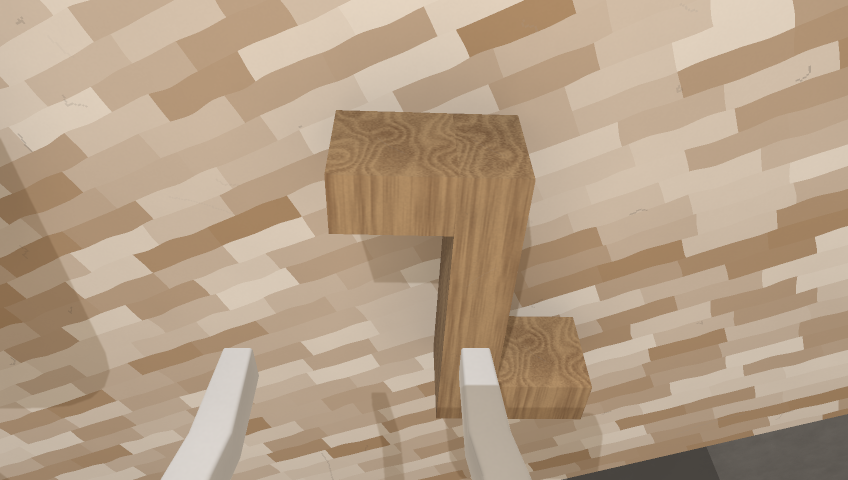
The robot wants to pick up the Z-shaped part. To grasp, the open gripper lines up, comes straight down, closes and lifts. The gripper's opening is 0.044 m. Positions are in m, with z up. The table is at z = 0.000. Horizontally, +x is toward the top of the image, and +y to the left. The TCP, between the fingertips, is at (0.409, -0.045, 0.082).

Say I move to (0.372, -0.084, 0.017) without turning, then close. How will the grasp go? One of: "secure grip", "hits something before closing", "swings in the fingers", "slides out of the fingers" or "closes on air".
secure grip

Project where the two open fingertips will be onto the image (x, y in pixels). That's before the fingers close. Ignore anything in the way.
(429, 274) and (559, 274)

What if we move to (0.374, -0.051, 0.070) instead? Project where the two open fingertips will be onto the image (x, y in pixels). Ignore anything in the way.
(311, 408) and (476, 407)

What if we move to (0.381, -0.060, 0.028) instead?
(354, 279) and (495, 279)

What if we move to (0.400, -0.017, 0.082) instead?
(140, 389) and (337, 389)

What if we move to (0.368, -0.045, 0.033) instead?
(307, 320) and (445, 321)

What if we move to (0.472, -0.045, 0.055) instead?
(220, 22) and (463, 26)

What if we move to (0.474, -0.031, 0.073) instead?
(107, 55) and (388, 59)

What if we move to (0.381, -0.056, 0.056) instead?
(333, 350) and (491, 349)

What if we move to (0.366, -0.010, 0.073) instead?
(162, 436) and (325, 436)
